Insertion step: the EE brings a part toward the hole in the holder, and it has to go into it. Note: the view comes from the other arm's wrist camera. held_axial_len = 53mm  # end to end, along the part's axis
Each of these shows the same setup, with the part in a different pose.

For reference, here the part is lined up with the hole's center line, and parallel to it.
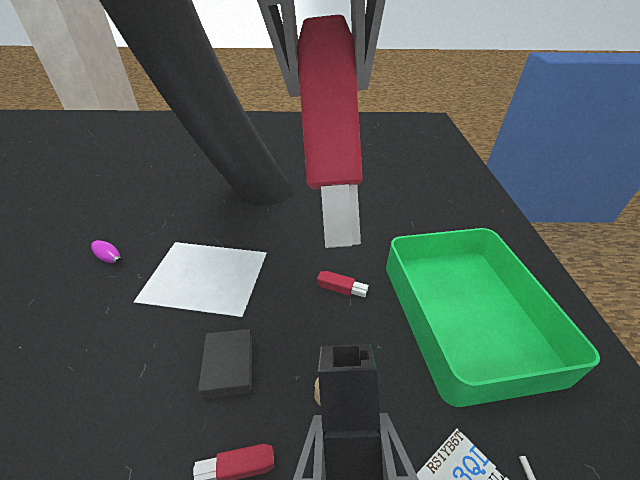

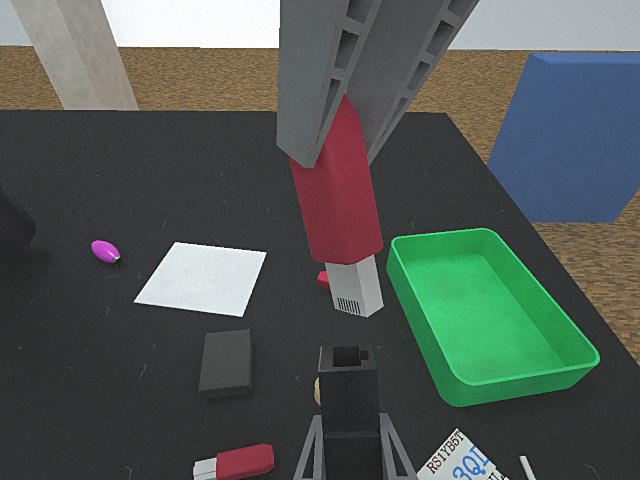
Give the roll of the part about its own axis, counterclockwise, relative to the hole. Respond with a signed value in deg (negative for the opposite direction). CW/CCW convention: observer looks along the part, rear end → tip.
43
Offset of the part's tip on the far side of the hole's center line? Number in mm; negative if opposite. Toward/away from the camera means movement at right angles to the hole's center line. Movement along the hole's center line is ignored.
1.2
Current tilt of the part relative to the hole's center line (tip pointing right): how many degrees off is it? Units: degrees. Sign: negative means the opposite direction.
8

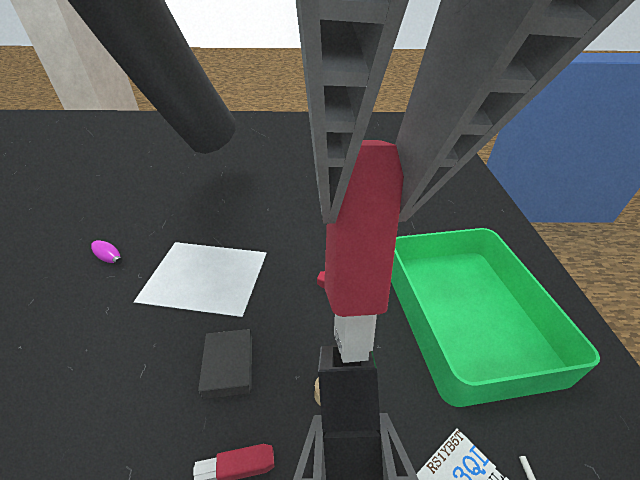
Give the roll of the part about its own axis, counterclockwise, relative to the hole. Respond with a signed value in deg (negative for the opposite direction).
12
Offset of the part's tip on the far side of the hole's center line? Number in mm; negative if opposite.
0.9
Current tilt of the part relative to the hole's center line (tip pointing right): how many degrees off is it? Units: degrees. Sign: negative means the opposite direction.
-7

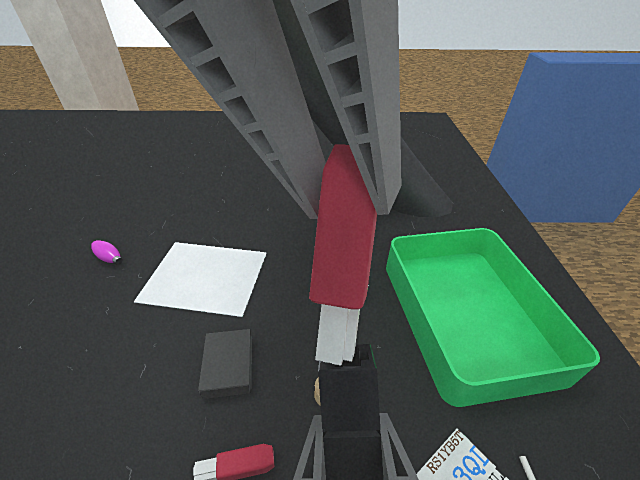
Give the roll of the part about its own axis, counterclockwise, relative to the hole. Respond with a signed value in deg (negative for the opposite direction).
-10
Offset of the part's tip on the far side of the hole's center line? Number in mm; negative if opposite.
-0.8
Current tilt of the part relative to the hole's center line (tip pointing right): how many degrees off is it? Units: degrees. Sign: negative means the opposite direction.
-10

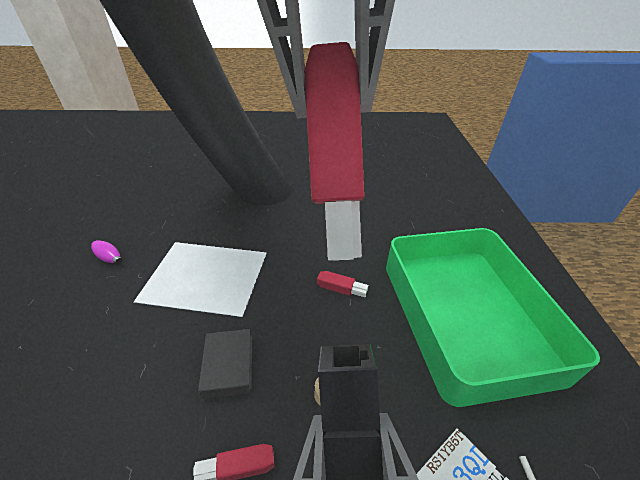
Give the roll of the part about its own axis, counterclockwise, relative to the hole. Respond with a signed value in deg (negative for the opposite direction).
0
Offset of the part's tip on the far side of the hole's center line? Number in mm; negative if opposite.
3.4
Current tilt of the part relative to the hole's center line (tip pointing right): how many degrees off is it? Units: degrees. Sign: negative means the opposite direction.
-1

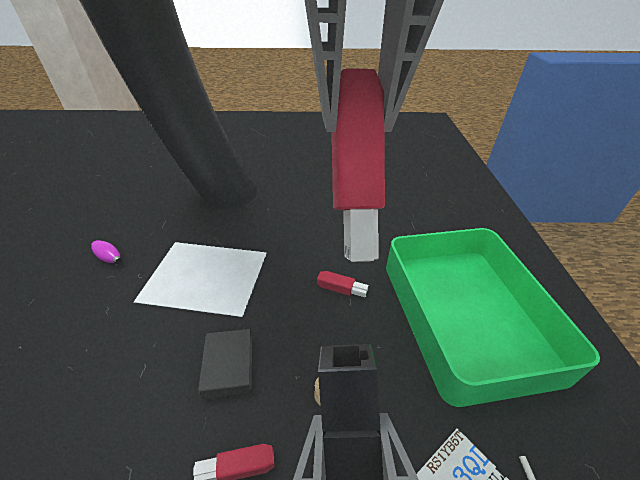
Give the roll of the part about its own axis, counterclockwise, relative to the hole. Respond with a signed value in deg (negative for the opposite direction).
8
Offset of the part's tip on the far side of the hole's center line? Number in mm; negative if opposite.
14.1
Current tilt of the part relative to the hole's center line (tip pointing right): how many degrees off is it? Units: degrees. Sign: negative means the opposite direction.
-3

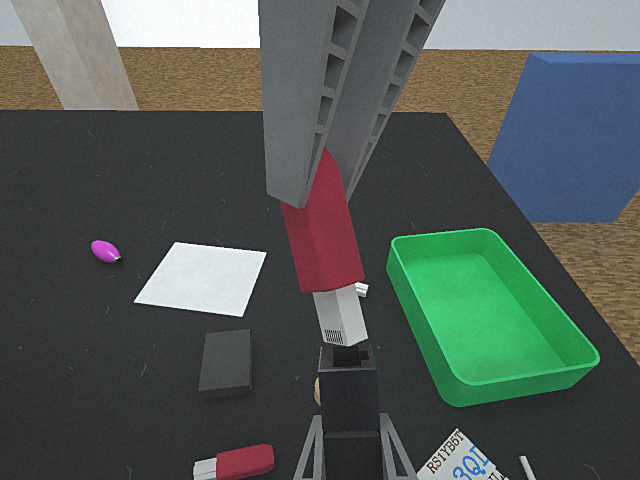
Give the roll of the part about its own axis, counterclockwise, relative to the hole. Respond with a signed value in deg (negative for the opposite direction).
36
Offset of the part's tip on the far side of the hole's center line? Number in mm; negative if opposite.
2.0
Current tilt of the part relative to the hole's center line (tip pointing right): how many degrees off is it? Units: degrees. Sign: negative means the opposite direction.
9

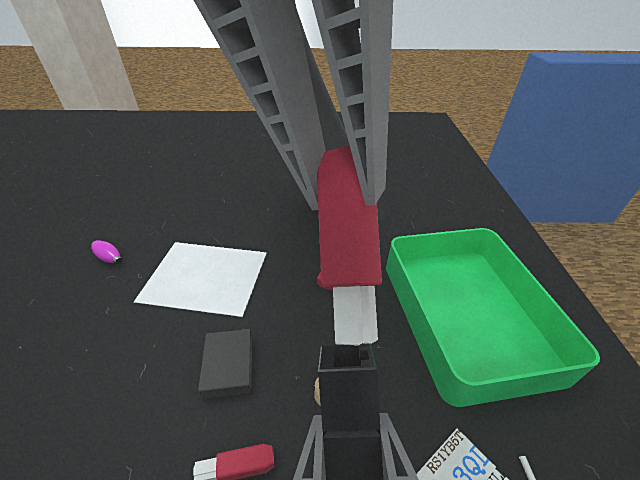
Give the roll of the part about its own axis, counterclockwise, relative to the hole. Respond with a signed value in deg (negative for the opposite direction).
-24
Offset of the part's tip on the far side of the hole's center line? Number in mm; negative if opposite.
2.0
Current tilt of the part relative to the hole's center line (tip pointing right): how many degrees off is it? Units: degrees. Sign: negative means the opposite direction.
-1
